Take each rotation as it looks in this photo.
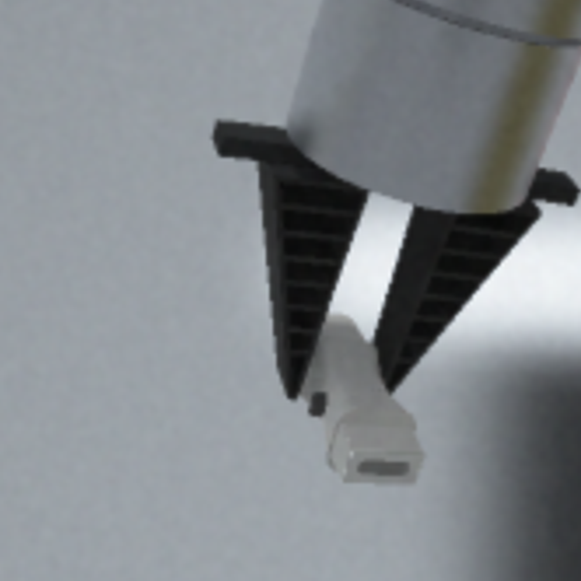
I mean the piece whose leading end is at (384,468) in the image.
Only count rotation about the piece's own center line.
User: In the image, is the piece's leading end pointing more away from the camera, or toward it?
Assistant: Toward
